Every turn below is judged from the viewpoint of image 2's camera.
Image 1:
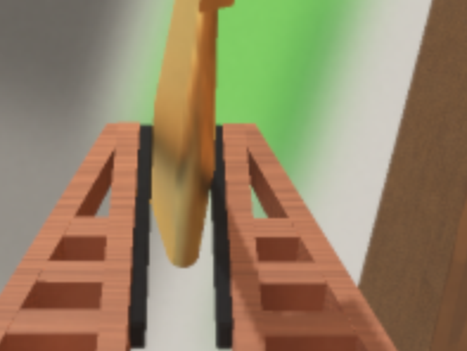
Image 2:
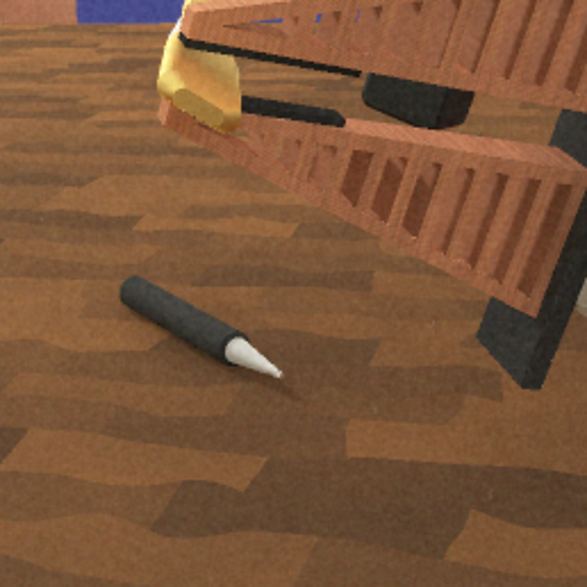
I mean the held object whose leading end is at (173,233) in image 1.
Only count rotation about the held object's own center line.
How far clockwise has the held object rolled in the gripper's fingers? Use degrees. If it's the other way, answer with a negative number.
+17
